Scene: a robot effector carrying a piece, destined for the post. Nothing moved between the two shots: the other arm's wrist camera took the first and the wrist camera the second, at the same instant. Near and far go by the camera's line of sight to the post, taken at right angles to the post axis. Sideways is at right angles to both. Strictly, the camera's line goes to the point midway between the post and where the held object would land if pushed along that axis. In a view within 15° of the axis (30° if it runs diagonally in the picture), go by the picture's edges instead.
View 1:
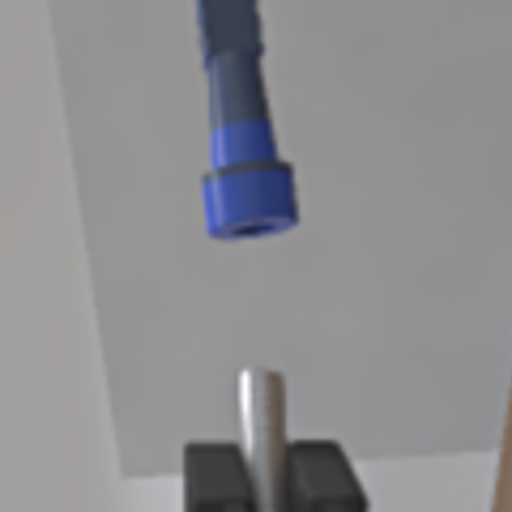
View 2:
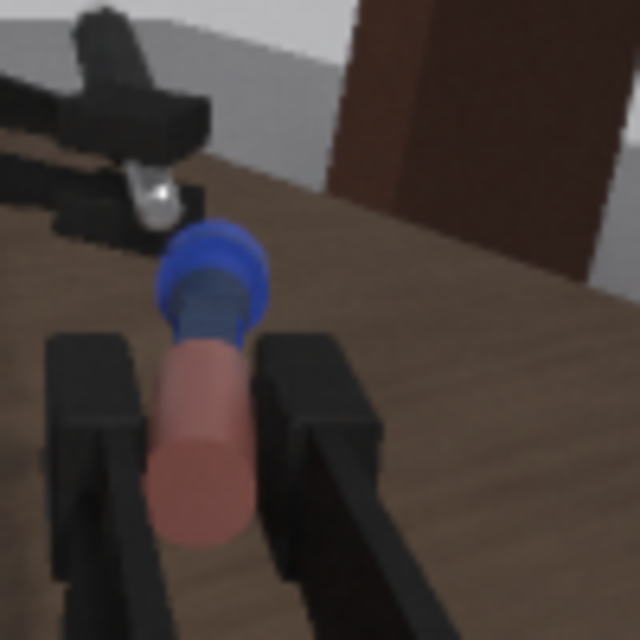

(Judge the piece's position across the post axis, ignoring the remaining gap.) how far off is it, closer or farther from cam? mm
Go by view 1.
farther, 5.1 mm
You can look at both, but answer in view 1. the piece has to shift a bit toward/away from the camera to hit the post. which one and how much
toward, 5.1 mm
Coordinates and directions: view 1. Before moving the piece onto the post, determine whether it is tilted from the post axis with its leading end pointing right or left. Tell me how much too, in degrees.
right, 5°
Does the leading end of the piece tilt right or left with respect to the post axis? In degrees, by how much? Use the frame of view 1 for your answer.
right, 5°
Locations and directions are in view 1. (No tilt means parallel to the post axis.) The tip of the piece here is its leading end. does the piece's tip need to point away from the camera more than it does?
no
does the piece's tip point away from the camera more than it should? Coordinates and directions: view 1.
yes
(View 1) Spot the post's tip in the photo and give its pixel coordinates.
x=261, y=371
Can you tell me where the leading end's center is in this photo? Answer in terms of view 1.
x=253, y=229
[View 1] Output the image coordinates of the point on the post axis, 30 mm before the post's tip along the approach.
x=255, y=200
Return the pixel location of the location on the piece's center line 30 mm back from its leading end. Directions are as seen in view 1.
x=233, y=62
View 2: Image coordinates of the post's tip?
x=159, y=212
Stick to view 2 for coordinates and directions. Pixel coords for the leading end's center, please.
x=213, y=273
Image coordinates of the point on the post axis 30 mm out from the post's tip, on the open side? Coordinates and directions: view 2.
x=181, y=279
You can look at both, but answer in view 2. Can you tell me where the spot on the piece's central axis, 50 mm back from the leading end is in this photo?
x=204, y=380
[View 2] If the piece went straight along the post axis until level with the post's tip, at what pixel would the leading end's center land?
x=190, y=214
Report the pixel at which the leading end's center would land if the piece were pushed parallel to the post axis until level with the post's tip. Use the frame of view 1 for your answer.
x=258, y=379
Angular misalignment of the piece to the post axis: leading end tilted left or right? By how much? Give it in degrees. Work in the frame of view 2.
right, 6°
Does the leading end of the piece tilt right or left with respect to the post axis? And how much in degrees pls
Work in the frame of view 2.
right, 6°
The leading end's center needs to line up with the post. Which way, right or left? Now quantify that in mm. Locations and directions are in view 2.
left, 4.7 mm
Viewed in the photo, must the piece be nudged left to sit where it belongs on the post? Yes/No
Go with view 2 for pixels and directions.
Yes
